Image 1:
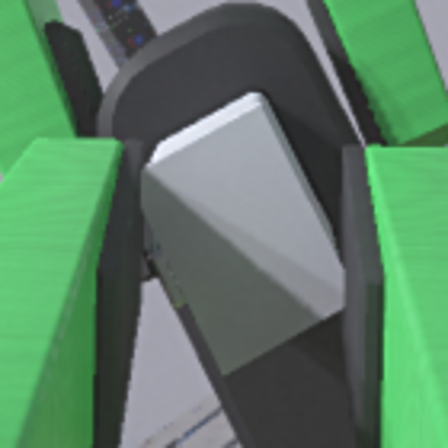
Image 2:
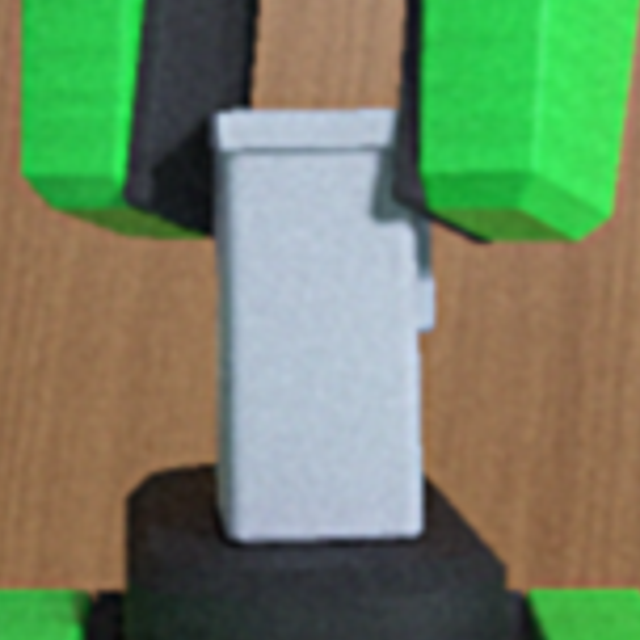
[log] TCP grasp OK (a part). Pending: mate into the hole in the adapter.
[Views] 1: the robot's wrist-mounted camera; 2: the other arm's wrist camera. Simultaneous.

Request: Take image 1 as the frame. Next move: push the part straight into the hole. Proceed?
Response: Yes. It's lined up and straight, so push it straight in.
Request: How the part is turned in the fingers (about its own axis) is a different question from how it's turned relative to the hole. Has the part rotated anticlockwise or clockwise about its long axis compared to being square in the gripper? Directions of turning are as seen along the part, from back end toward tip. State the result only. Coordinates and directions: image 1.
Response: Anticlockwise
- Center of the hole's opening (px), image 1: (245, 191)
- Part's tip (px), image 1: (243, 192)
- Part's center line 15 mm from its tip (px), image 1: (242, 219)
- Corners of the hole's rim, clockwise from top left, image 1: (149, 145), (263, 83), (341, 237), (226, 302)
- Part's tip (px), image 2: (316, 519)
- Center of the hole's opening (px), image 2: (313, 522)
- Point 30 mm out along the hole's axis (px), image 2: (307, 5)
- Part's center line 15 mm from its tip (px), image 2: (311, 256)
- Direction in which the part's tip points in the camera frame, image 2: [0.02, 0.99, -0.15]
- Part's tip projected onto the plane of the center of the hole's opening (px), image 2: (316, 522)
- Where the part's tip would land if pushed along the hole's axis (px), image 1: (243, 191)
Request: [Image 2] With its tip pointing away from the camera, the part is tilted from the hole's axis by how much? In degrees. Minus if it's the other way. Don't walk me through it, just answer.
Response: 0
